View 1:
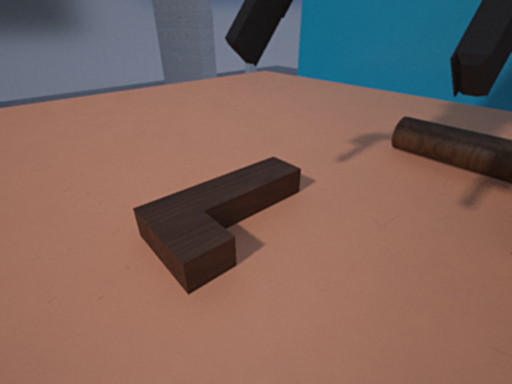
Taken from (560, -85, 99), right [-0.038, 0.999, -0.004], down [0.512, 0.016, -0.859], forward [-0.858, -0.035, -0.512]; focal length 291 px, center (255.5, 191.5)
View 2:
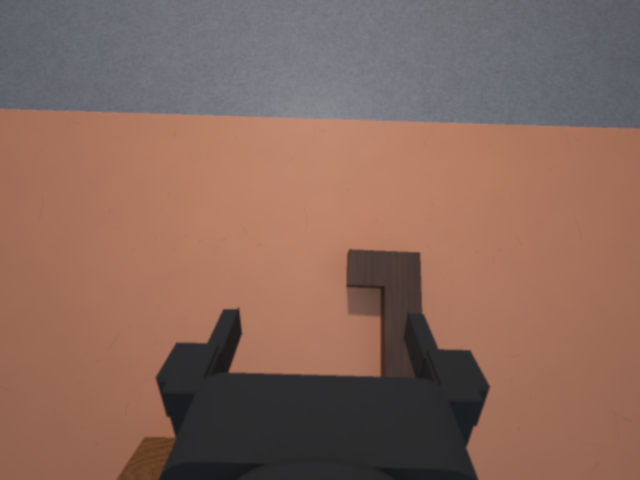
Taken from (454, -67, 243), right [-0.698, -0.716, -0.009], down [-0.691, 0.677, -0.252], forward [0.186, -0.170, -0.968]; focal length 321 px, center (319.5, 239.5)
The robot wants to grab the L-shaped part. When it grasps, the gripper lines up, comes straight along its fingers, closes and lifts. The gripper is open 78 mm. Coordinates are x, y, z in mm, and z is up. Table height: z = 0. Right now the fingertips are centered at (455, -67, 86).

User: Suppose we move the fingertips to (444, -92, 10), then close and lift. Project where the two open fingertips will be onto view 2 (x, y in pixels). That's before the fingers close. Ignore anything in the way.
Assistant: (304, 307) and (413, 310)

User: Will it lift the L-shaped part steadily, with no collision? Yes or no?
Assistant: No

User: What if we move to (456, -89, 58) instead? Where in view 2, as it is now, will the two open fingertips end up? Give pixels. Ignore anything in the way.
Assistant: (280, 290) and (416, 294)

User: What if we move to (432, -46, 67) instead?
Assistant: (248, 384) and (402, 388)

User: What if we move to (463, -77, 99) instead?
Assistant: (238, 289) and (413, 293)

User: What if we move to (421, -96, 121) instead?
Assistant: (337, 330) and (551, 335)
